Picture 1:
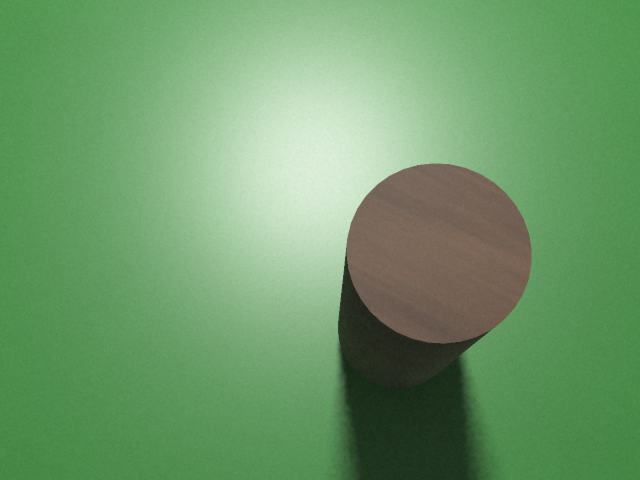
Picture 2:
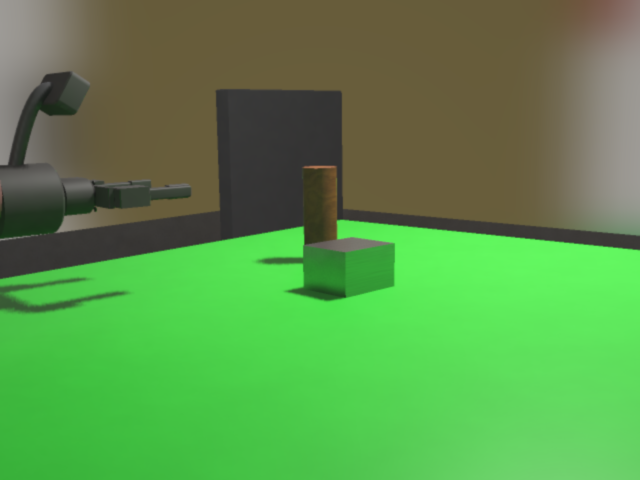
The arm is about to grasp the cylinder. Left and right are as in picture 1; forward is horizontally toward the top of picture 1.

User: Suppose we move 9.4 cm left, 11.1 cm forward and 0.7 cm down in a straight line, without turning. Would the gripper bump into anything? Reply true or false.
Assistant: false
